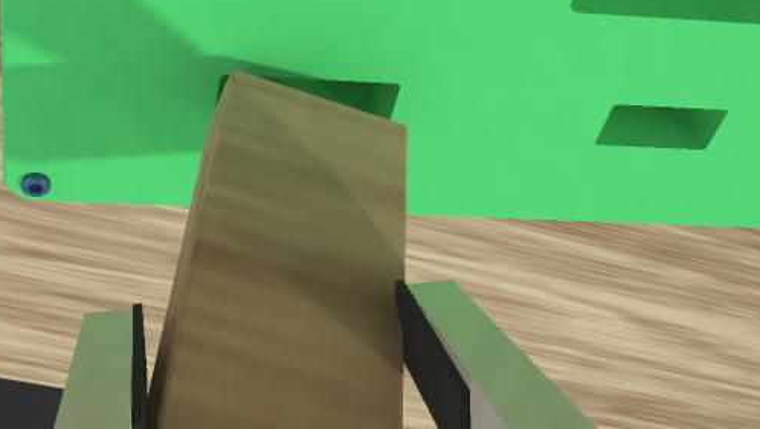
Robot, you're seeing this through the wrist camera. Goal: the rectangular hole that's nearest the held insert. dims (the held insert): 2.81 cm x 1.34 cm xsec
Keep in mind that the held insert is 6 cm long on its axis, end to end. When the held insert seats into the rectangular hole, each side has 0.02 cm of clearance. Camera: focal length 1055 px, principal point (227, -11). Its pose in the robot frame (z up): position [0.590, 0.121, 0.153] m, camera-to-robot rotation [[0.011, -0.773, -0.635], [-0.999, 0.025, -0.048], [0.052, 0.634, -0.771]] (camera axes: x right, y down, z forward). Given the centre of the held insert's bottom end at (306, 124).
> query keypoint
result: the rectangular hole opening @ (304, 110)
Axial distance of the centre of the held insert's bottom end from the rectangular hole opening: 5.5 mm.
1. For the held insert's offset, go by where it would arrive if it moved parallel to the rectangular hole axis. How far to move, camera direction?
3 mm away from the camera.

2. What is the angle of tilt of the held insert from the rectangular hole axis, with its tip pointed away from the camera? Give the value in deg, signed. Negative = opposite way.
3

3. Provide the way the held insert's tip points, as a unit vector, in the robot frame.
[-0.03, -0.20, -0.98]

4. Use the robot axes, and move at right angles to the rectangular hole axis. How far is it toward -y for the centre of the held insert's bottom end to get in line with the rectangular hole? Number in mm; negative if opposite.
0

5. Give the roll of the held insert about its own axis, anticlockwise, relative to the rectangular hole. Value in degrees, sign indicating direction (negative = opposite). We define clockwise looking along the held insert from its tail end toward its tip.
-10

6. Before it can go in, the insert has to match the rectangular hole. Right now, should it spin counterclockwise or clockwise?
counterclockwise

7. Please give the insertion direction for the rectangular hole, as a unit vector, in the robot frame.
[0.00, 0.00, -1.00]

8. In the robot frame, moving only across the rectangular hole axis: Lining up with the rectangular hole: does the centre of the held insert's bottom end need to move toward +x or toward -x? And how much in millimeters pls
3 mm -x

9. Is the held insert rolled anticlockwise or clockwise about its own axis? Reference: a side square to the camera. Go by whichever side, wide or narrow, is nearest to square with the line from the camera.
Clockwise

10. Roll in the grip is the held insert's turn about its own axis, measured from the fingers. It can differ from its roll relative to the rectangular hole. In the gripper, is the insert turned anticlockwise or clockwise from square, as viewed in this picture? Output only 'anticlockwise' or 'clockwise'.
clockwise

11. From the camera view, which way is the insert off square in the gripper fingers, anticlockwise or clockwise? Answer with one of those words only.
clockwise

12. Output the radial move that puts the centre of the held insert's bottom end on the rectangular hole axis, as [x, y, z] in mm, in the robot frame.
[-2.6, -0.4, 0.0]

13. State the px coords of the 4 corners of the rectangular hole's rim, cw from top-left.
(220, 74), (401, 83), (382, 143), (210, 135)

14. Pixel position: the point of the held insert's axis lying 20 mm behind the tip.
(294, 225)

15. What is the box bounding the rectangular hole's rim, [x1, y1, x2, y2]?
[210, 74, 401, 143]

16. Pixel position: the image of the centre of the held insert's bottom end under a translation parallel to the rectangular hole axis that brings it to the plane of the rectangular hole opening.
(302, 98)

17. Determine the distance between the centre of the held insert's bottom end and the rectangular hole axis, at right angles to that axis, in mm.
3
